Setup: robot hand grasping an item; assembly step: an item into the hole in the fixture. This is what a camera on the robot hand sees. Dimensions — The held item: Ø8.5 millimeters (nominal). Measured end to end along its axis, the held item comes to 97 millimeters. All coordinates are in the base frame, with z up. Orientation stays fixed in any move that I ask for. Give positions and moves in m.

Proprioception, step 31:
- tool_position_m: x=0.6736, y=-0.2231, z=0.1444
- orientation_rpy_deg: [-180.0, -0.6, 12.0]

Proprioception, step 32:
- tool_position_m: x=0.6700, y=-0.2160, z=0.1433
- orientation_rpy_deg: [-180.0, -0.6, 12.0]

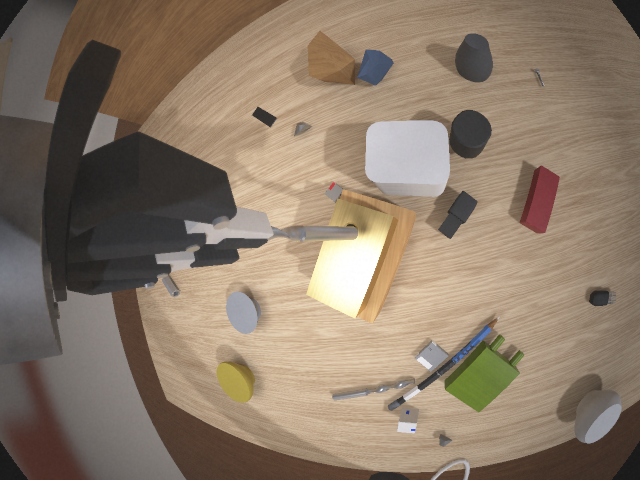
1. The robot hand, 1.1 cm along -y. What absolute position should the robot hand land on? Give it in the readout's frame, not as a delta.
x=0.6700, y=-0.2270, z=0.1433

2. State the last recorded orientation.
[-180.0, -0.6, 12.0]

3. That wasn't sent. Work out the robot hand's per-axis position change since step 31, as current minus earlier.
x=-0.0036, y=0.0071, z=-0.0011
